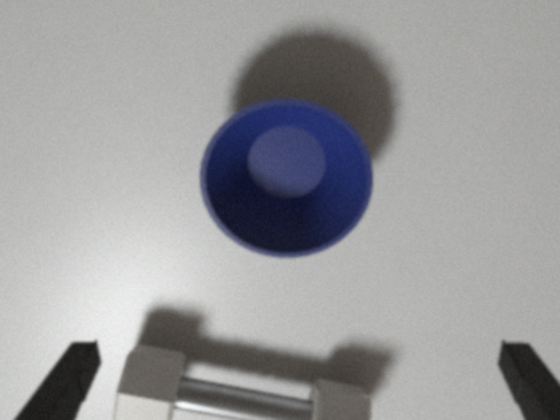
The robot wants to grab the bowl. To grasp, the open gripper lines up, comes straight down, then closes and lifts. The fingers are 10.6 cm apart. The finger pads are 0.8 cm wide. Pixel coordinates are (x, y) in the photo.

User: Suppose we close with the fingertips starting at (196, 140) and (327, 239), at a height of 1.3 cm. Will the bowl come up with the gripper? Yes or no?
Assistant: Yes
